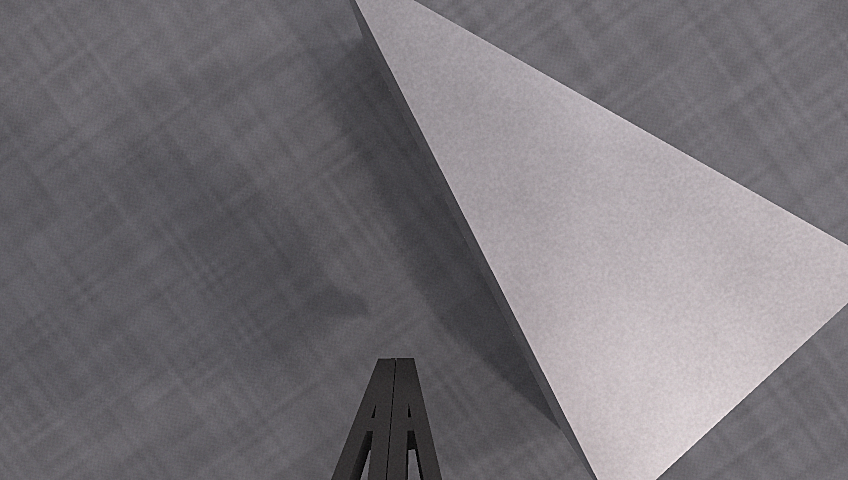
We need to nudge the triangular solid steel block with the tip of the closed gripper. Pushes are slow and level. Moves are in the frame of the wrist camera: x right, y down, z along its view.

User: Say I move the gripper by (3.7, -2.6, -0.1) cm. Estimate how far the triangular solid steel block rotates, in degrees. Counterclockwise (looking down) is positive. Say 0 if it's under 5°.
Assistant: 0
